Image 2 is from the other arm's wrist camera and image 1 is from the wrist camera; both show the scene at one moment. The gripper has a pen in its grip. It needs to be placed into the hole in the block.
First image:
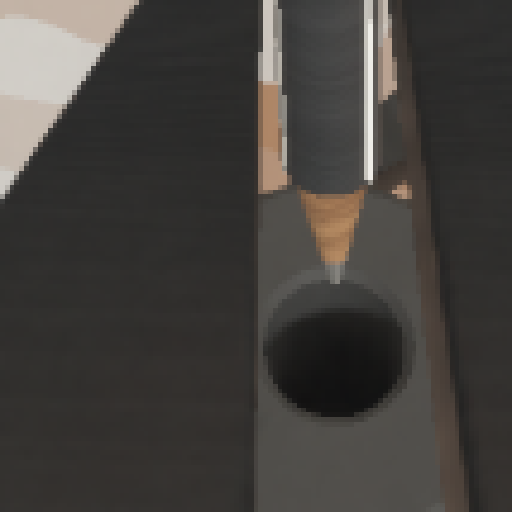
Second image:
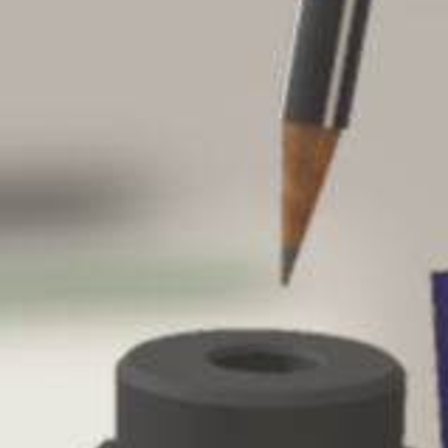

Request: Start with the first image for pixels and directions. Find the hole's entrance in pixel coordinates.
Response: [334, 343]

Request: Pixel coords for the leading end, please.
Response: [334, 281]

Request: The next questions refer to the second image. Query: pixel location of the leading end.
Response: [283, 285]

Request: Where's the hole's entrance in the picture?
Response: [265, 357]

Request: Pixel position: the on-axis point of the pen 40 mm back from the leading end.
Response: [331, 18]

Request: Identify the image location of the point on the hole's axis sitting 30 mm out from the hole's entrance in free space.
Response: [269, 161]

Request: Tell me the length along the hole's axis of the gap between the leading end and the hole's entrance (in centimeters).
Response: 1.2 cm

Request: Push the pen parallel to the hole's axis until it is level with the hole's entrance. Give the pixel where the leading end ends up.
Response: [282, 360]

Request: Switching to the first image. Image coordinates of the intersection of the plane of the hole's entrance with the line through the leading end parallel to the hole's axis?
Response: [333, 320]

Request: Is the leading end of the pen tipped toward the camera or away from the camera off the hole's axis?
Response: toward

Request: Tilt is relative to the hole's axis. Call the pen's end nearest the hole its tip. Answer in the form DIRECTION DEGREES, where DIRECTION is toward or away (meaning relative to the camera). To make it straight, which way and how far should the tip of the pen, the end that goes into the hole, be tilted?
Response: away 9

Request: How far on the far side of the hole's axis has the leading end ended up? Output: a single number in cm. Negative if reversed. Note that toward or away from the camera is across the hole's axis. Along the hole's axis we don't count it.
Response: 0.3

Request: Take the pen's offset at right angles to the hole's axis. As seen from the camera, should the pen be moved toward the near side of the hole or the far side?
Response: near
